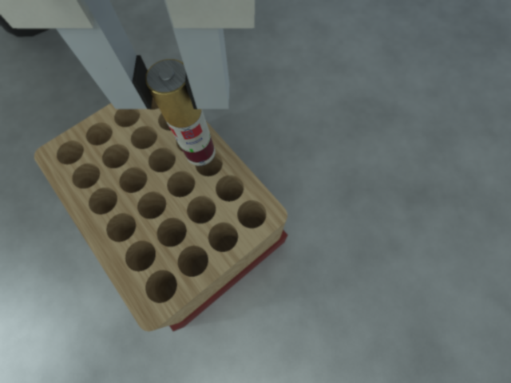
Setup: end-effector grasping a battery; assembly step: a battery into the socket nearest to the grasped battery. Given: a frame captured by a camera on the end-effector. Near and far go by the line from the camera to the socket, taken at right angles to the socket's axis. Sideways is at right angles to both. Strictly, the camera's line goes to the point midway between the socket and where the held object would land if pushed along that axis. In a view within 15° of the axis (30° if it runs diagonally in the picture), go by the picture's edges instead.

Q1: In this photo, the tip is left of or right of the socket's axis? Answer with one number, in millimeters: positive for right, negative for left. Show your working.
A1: Tip at [200, 152], socket at [208, 163]
Gap along the axis ≈ 23.2 mm
Pushed straight in, it lands at [206, 168]
Its miss has a component of 3.5 px left
Scale that way ≈ 1.46 px/mm
Offset = 3.5 / 1.46 = 2.4 mm
=> -2.4

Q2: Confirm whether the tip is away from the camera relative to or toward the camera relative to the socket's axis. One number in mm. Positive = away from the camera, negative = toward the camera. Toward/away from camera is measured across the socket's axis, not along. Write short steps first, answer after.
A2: Tip at [200, 152], socket at [208, 163]
Gap along the axis ≈ 23.2 mm
Pushed straight in, it lands at [206, 168]
Its miss has a component of 3.4 px toward the camera
Scale that way ≈ 1.3 px/mm
Offset = 3.4 / 1.3 = 2.6 mm
=> -2.6

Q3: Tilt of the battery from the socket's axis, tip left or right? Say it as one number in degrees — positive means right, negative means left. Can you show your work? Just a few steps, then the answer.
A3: Tip at [200, 152]
50 mm back along its center line: [177, 99]
If it were straight, that would be at [180, 100]
The difference has a component of 1.9 px left
At about 2.22 px/mm, that's 1.9 / 2.22 = 0.9 mm
Its rear end leans asin(0.9 / 50) = 1° that way, so its tip points right
=> 1
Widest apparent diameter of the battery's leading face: 30 px
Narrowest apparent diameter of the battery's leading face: 26 px
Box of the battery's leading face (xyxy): [185, 139, 215, 165]
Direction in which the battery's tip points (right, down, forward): [0.04, 0.35, 0.94]
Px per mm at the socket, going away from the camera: 1.3
